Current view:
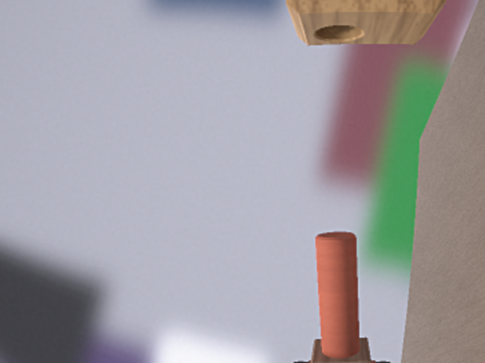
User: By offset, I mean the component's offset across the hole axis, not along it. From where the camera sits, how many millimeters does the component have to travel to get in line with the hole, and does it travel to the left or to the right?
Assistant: 2.0 mm, to the right

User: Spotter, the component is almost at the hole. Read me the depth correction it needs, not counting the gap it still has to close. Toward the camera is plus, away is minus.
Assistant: -2.1 mm

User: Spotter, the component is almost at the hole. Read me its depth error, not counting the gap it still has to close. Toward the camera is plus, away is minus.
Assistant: +2.1 mm

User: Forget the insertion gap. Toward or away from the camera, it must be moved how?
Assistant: Away from the camera
